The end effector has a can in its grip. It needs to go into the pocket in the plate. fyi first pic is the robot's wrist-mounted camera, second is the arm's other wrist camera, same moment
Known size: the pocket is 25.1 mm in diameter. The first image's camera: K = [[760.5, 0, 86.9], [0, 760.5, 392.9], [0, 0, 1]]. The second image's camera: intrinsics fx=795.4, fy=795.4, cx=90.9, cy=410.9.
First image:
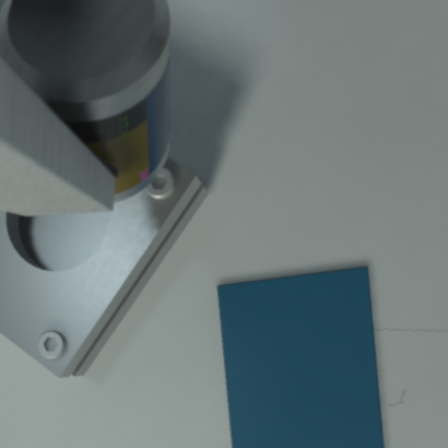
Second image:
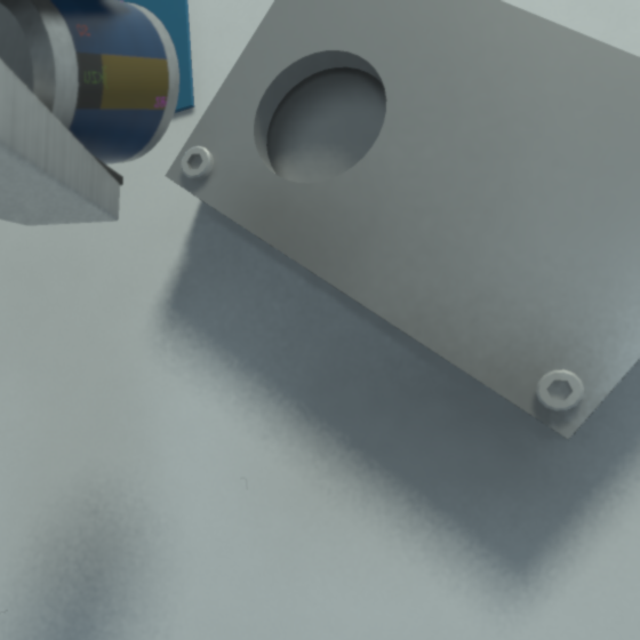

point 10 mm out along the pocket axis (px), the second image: (301, 96)
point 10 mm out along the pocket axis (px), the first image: (40, 208)
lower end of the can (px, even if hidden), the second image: (126, 85)

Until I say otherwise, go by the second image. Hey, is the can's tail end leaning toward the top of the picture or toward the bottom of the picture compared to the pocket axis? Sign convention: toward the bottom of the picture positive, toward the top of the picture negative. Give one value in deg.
18

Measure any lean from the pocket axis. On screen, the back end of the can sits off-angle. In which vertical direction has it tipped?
Down
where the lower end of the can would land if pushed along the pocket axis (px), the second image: (212, 156)
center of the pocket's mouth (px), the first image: (56, 216)
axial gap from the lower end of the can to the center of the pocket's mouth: 36 mm
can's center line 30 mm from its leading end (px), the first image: (81, 22)
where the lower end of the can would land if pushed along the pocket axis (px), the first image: (147, 191)

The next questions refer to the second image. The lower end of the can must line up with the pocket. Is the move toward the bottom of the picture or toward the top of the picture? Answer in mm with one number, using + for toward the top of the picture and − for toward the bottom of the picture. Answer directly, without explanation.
3

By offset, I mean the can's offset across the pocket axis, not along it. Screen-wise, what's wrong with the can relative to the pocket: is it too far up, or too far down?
It's too far down on the screen.
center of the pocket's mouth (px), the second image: (317, 117)
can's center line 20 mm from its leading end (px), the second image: (40, 82)

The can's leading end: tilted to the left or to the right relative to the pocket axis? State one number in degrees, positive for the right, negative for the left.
12

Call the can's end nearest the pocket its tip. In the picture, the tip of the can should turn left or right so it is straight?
left
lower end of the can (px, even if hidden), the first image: (100, 148)

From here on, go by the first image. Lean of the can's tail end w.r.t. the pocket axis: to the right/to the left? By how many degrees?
right, 11 deg
